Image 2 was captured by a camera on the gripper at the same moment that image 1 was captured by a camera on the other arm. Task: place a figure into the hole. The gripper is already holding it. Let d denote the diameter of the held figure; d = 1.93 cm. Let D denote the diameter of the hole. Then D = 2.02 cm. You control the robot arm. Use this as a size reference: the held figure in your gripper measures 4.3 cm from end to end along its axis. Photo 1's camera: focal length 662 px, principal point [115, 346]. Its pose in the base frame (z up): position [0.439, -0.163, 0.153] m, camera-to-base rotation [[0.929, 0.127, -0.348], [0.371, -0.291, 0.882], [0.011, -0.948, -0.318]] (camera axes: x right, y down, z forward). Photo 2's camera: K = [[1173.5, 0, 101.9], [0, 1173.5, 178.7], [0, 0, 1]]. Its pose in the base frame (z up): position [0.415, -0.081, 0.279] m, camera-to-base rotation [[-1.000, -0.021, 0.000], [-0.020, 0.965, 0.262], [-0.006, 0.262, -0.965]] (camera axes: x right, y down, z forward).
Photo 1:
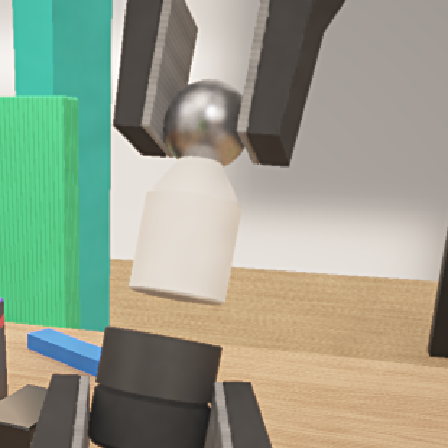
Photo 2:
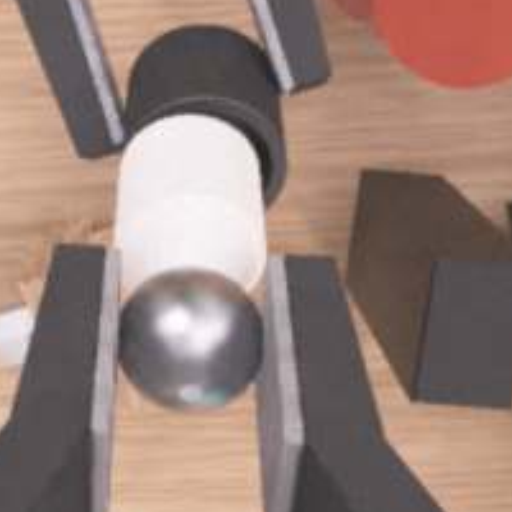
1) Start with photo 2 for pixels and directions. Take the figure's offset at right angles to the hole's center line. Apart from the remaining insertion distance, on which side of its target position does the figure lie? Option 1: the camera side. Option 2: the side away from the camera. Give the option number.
1
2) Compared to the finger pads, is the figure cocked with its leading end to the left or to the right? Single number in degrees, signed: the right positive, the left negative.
0
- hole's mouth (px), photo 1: [163, 335]
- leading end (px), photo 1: [176, 297]
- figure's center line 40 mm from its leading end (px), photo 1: [212, 98]
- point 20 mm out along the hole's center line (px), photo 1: [181, 240]
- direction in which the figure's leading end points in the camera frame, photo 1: [-0.18, 0.98, 0.02]
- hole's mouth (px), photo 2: [203, 169]
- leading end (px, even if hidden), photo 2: [189, 172]
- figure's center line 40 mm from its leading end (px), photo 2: [190, 373]
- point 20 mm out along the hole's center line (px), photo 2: [205, 252]
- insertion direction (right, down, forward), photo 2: [0.06, -0.57, 0.82]
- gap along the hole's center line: 8 mm
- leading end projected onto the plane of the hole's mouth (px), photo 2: [189, 141]
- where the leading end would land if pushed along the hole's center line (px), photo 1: [169, 336]
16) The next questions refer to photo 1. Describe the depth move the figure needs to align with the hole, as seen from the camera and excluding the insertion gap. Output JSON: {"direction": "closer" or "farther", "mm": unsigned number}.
{"direction": "farther", "mm": 5}
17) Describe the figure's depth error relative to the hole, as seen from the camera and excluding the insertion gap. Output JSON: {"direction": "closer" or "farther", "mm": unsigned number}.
{"direction": "closer", "mm": 5}
